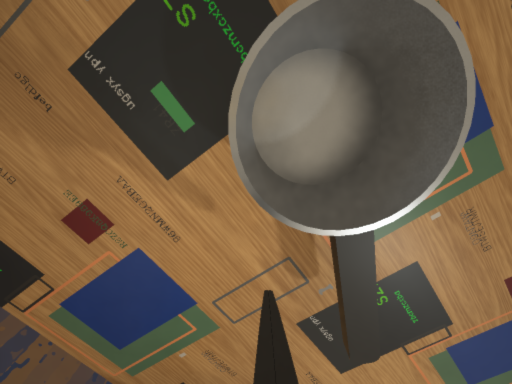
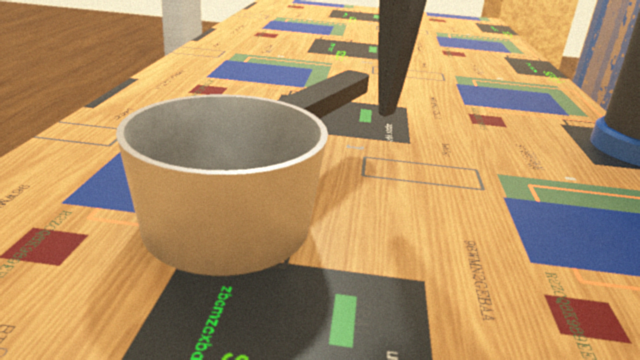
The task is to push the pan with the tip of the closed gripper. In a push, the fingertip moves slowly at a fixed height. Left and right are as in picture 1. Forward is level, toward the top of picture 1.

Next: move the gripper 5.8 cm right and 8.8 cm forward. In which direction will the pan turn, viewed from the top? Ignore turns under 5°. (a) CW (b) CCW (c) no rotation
b

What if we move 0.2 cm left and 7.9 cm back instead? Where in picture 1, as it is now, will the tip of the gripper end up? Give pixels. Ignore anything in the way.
(264, 376)

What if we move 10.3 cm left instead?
(108, 296)

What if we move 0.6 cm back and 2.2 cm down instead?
(266, 279)

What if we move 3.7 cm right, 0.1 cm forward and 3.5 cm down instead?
(312, 261)
